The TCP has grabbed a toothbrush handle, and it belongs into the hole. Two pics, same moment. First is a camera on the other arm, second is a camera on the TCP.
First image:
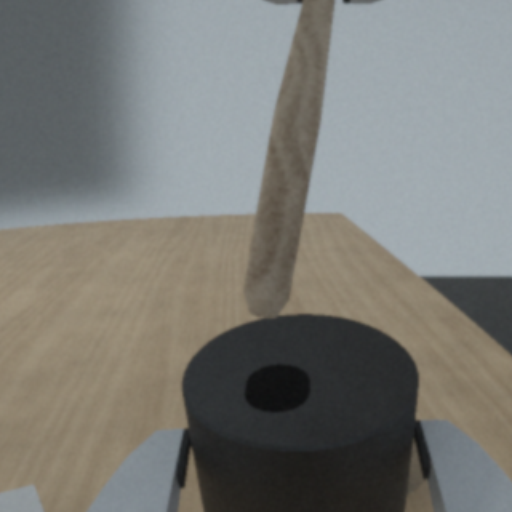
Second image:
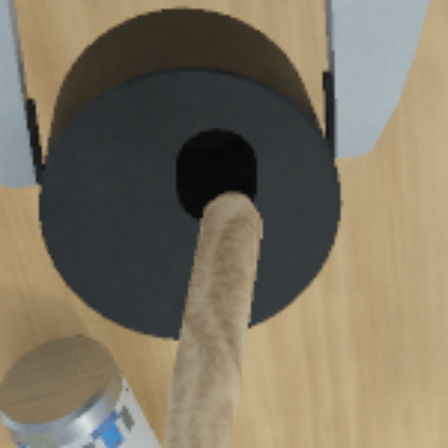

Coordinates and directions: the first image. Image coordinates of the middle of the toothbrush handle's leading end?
(263, 314)
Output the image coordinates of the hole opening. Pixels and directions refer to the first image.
(277, 387)
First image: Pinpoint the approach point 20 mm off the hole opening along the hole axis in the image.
(272, 305)
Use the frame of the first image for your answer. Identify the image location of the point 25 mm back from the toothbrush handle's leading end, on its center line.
(285, 187)
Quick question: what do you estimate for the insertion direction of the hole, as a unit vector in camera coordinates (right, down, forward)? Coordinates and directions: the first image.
[0.02, 0.82, 0.58]
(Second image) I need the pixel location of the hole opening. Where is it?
(216, 177)
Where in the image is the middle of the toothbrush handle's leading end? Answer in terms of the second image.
(234, 210)
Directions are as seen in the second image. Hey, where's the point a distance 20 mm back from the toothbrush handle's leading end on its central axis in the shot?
(219, 303)
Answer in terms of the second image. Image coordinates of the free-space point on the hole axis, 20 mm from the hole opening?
(224, 226)
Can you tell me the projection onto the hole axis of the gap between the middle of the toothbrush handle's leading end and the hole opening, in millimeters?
19
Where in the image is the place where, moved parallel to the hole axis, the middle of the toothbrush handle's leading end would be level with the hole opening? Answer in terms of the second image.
(226, 163)
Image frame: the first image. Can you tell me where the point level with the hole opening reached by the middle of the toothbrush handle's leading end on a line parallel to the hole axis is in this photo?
(268, 394)
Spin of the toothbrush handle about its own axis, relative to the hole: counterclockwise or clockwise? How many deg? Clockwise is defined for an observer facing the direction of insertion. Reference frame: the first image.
0°
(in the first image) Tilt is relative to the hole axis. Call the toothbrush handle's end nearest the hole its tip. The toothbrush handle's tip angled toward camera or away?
toward
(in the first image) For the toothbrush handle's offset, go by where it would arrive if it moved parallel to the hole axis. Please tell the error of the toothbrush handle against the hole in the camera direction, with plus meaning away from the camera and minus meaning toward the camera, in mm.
-2 mm
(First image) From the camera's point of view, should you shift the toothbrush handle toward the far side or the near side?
The far side
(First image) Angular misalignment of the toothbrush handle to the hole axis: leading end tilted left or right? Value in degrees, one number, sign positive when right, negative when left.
-13
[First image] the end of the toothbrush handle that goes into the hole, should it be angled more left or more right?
right
